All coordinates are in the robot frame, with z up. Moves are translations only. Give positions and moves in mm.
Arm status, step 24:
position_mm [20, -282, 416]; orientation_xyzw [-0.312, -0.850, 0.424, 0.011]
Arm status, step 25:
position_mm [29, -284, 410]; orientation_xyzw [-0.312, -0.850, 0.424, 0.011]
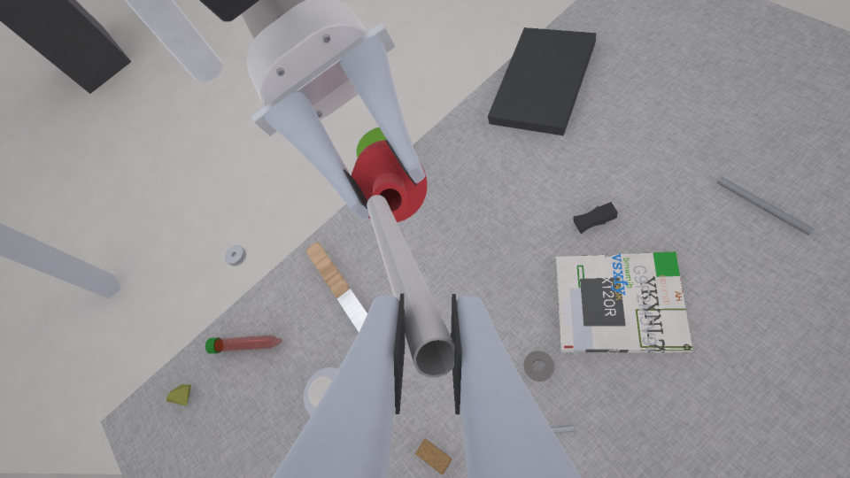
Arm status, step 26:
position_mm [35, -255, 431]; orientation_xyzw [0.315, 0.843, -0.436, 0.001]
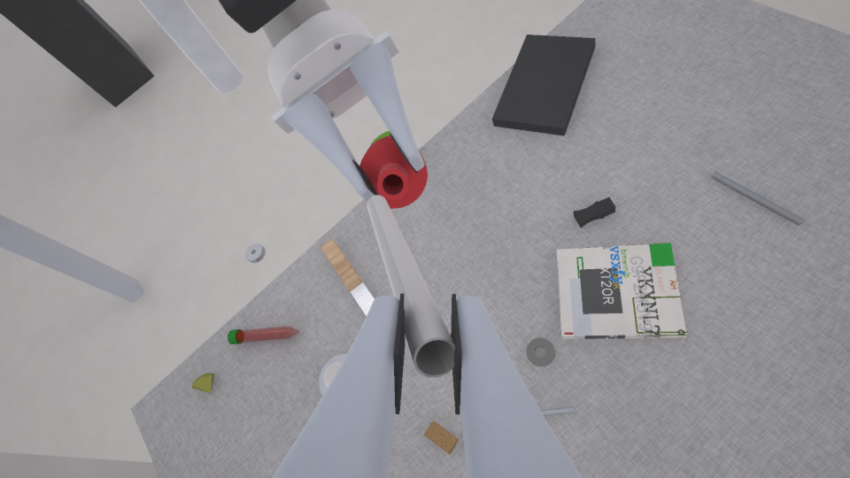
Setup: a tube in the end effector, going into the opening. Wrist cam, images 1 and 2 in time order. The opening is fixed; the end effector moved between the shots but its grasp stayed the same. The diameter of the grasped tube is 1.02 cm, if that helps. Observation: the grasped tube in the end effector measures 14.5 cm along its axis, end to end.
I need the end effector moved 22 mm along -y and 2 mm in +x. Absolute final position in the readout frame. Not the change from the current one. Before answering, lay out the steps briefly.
Now at [35, -255, 431]
Move by [2, -22, 0]
x: 35 + 2 = 37
y: -255 - 22 = -277
z: 431 + 0 = 431
Final answer: [37, -277, 431]

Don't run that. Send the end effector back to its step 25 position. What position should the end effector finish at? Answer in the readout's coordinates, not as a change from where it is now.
[29, -284, 410]
